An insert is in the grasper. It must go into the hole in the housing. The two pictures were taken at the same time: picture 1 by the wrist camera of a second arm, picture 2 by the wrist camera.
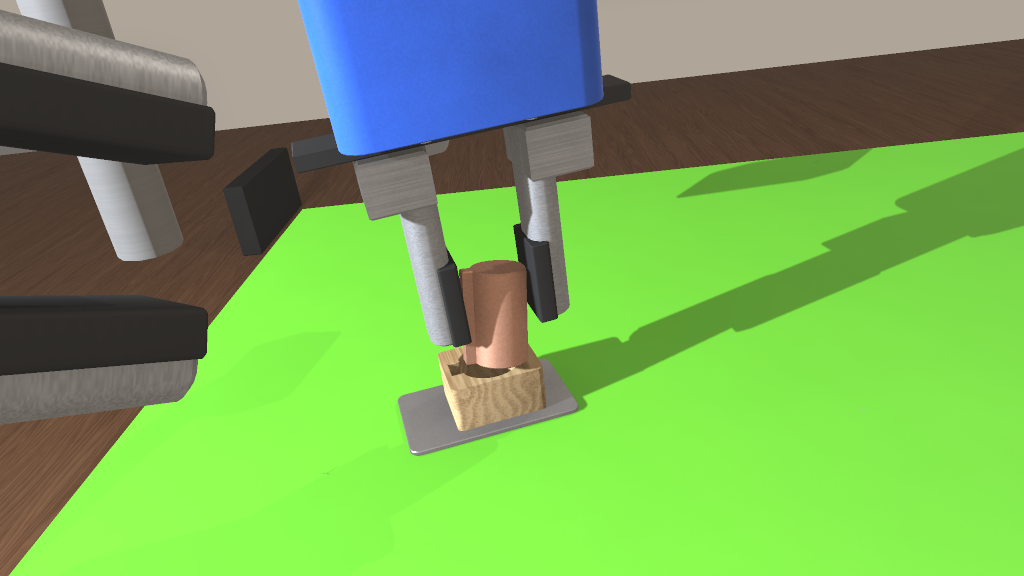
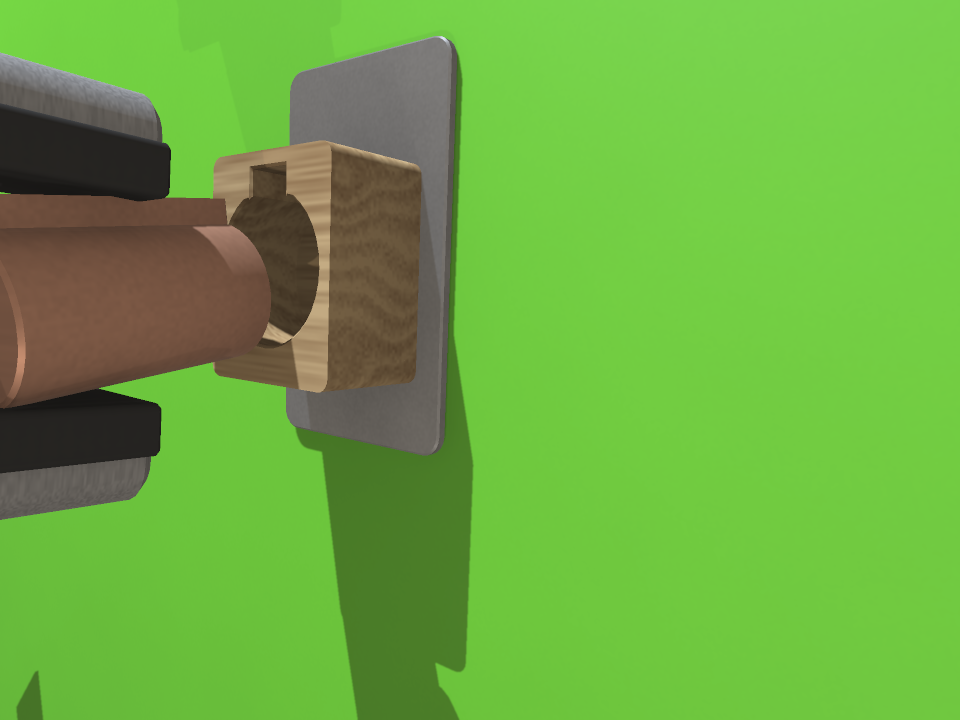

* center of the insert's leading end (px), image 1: (500,358)
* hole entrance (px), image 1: (488,360)
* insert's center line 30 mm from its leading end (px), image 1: (498,286)
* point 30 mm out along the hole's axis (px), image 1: (479,295)
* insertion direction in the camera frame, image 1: [0.11, 0.89, 0.45]
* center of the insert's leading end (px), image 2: (224,290)
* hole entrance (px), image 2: (266,268)
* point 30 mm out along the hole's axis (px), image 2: (67,254)
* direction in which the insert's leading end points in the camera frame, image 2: [0.49, -0.18, 0.85]
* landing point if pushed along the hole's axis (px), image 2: (242,291)
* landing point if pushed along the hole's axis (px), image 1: (501,365)

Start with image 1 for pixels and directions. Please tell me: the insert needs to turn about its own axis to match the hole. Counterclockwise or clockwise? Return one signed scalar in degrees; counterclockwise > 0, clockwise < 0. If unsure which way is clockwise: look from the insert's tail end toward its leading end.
0

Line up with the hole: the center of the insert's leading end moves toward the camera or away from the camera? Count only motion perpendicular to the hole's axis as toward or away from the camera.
away

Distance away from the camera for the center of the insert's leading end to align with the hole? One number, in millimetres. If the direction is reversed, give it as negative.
5.6

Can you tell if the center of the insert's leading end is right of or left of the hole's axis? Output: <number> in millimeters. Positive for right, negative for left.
5.0

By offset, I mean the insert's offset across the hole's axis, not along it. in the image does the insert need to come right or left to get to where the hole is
left

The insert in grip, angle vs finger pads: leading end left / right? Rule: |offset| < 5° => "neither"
left

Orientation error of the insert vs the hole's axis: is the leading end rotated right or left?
left

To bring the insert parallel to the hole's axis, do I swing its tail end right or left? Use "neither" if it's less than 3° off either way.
left

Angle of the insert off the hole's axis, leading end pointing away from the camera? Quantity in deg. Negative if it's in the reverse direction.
-9

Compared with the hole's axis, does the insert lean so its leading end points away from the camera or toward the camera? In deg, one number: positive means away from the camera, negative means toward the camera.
-9

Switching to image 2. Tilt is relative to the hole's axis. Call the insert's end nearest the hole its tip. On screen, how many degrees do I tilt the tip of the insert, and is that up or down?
7°, down

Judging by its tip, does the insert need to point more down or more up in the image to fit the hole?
down

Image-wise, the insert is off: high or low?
Low

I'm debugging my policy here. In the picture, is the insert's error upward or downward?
Downward
